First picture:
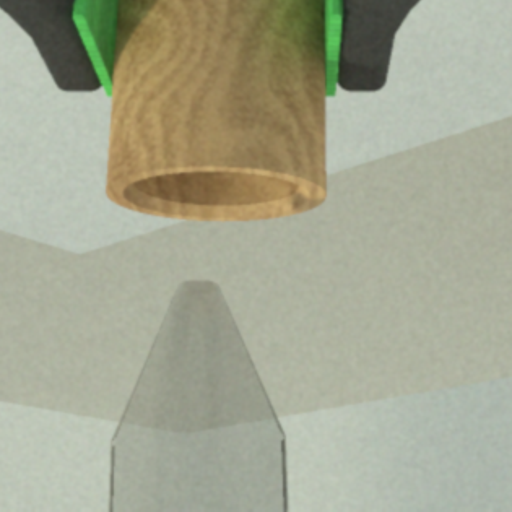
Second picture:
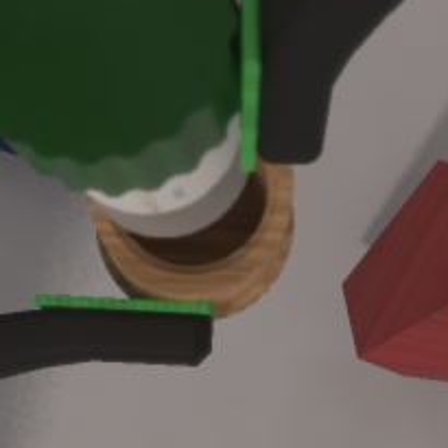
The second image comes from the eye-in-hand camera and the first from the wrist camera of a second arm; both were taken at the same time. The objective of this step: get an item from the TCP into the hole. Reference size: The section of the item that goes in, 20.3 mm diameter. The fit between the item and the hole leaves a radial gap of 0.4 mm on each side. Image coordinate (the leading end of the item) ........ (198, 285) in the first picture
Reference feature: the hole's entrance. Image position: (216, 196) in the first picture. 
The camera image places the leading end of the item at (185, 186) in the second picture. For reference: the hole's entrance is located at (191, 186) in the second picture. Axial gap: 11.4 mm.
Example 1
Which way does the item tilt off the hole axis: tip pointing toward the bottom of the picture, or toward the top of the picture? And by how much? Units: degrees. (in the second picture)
3 degrees down

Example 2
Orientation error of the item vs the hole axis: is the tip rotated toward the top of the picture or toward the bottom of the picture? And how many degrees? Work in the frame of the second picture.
3 degrees down

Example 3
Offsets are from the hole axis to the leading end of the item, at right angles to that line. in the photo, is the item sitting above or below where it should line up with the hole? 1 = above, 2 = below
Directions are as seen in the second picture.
2

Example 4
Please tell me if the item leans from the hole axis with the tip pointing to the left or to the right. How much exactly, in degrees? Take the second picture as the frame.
6 degrees right

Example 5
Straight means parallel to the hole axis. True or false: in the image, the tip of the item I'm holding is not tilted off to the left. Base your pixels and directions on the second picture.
True

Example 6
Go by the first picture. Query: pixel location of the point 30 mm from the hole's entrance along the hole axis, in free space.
(209, 445)

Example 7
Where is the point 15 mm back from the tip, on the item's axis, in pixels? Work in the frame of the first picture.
(198, 411)

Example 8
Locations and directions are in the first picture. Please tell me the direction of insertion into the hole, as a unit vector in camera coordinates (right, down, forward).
[0.00, -0.93, 0.37]

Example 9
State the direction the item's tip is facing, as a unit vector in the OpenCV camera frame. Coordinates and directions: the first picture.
[-0.05, -0.88, 0.47]

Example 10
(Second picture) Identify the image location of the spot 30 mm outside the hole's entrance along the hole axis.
(186, 142)

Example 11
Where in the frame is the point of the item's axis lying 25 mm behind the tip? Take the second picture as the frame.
(157, 137)

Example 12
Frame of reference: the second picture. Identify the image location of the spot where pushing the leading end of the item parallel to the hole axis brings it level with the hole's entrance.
(187, 201)

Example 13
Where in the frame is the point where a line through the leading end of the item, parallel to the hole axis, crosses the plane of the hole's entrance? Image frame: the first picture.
(201, 195)
